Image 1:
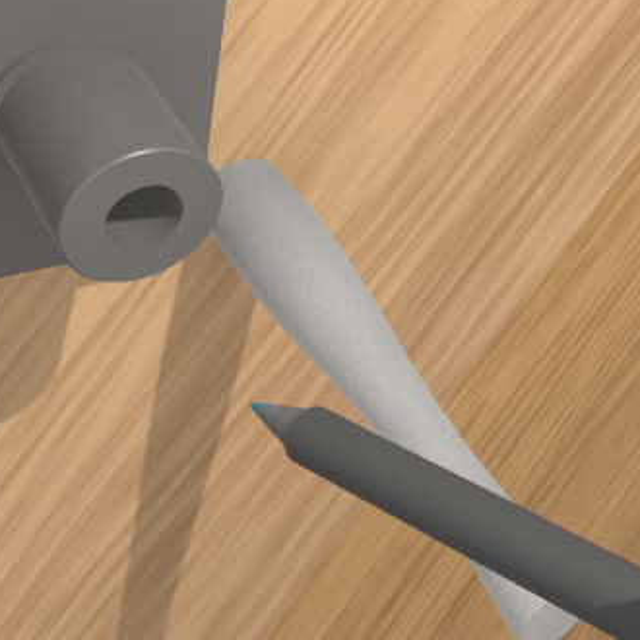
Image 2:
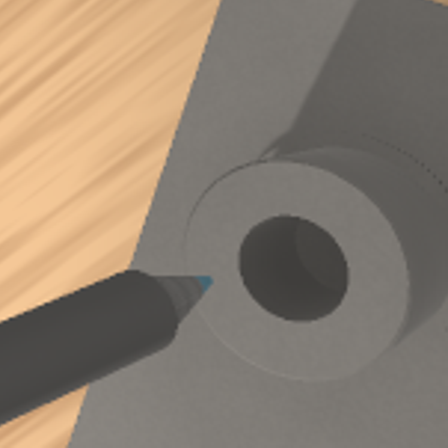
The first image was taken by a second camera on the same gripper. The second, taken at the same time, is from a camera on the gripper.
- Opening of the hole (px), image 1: (144,217)
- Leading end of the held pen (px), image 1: (252,404)
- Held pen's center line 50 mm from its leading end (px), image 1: (525,548)
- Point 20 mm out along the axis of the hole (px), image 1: (193,293)
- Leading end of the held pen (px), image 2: (209,280)
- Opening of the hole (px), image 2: (292,268)
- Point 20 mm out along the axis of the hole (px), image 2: (252,286)
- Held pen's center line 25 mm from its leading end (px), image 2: (58,347)
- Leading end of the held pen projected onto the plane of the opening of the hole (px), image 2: (300,244)
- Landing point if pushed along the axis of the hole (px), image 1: (143,233)

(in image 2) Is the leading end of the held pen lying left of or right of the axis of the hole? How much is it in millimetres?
Right, 1 mm

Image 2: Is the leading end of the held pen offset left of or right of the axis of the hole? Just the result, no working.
Right

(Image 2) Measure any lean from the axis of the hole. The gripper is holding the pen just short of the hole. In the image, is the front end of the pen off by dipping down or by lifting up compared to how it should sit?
up

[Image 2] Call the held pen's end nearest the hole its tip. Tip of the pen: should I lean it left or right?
Left.

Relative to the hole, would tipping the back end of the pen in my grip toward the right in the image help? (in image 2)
Yes

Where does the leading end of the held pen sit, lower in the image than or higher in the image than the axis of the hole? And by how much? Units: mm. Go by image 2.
Higher, 3 mm

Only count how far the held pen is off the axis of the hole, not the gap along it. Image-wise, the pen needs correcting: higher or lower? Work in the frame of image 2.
Lower

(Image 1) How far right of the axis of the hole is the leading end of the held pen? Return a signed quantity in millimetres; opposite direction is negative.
-1
